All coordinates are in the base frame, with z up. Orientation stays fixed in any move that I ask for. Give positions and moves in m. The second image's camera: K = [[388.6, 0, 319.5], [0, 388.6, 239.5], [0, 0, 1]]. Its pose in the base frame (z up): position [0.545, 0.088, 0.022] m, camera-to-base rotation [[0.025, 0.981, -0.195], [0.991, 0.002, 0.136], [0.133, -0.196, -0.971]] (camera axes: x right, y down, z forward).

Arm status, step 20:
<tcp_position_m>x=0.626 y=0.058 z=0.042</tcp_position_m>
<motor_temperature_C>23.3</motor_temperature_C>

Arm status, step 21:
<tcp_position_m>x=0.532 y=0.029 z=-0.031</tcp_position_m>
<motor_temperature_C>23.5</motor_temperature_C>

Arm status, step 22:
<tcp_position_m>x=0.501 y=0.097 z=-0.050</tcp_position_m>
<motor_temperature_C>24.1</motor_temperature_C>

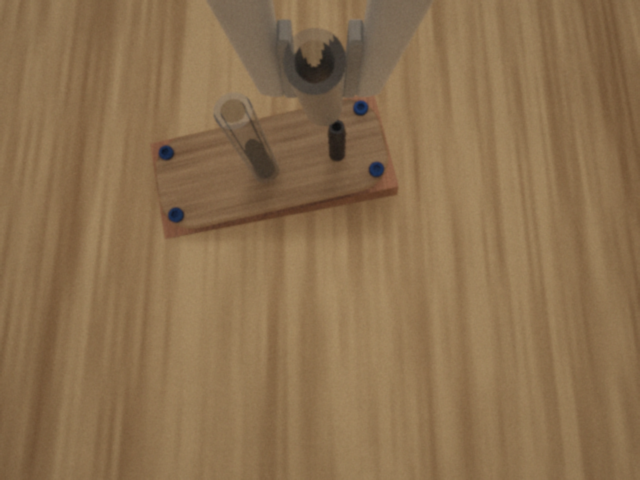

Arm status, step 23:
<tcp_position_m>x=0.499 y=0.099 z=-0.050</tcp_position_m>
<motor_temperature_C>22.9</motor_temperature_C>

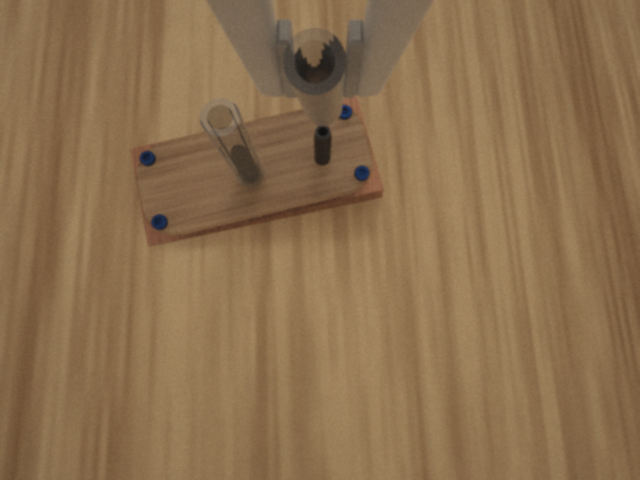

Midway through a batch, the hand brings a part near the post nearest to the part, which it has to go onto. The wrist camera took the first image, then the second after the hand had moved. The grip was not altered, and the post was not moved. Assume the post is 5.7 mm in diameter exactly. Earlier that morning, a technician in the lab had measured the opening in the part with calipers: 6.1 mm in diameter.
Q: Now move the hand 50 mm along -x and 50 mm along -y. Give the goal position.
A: x=0.449 y=0.049 z=-0.050
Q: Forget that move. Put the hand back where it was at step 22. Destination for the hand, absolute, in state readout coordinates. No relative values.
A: x=0.501 y=0.097 z=-0.050
